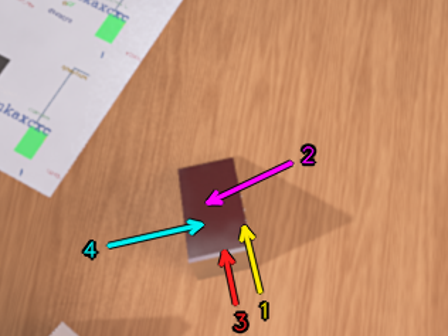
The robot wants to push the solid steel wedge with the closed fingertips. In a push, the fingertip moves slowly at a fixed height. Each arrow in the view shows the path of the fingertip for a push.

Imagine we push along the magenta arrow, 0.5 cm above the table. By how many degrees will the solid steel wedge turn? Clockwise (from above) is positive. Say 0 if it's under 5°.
-40
